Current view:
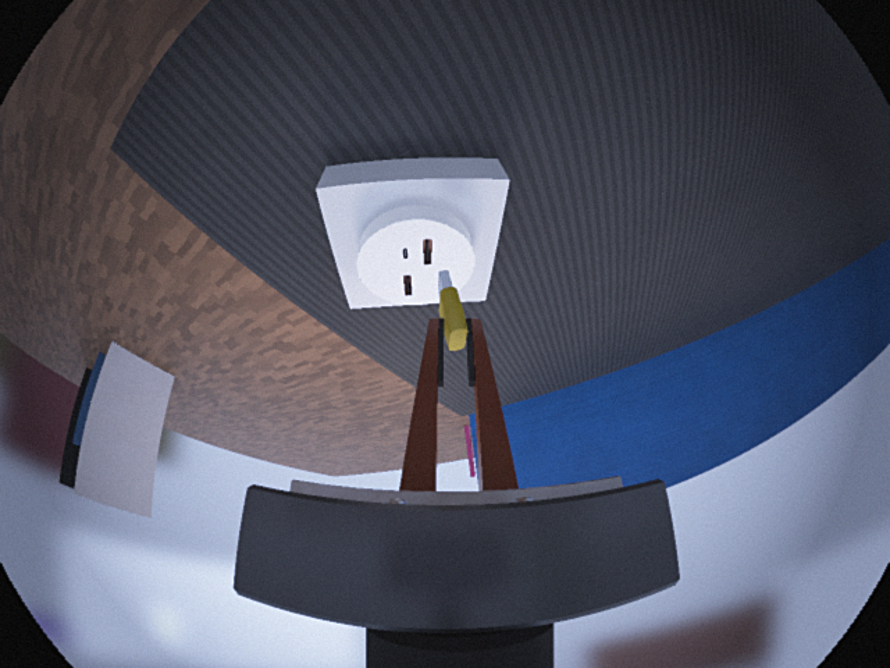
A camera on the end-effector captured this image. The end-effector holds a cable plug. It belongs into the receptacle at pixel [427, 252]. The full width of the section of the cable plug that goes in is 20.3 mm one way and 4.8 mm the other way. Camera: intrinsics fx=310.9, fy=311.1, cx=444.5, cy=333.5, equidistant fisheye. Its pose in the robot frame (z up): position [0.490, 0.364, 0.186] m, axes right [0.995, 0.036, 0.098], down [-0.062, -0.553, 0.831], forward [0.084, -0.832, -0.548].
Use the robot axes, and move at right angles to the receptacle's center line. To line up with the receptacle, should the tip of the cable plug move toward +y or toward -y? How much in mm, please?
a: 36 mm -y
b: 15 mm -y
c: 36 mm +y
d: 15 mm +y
b

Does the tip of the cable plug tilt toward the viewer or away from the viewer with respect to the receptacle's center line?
toward

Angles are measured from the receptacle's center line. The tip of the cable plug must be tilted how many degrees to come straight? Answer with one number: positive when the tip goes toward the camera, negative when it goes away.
-8°

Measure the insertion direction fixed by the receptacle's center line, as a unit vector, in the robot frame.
[0.00, 0.00, -1.00]

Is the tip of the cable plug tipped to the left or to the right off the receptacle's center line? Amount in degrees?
6° left

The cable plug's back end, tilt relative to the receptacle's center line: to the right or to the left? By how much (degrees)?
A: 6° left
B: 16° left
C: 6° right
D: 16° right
C

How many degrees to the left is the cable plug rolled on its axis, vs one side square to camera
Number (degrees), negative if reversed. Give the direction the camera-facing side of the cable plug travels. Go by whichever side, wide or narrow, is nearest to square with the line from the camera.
-9

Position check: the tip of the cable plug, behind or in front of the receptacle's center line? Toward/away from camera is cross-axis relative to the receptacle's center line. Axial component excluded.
in front

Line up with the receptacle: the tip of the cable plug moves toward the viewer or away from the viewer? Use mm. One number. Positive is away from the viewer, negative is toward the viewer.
15

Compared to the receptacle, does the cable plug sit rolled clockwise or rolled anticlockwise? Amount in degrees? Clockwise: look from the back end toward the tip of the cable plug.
2° anticlockwise

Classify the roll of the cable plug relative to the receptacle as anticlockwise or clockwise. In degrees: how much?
2° anticlockwise
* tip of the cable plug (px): [443, 282]
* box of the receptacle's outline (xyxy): [422, 238, 432, 264]
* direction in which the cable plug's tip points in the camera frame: [-0.21, -0.88, 0.43]
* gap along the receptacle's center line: 40 mm
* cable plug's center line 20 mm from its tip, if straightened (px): [447, 316]
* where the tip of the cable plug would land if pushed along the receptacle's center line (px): [436, 232]
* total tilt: 10°
